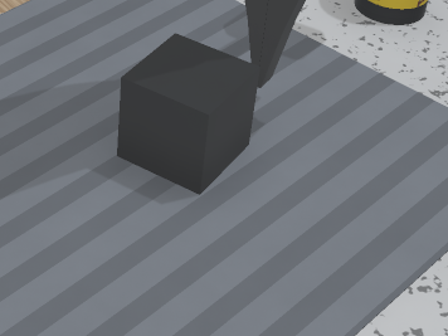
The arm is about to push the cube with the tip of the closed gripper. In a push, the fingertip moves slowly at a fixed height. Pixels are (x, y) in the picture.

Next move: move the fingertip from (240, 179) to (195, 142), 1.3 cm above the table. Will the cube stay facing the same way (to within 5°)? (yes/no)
yes
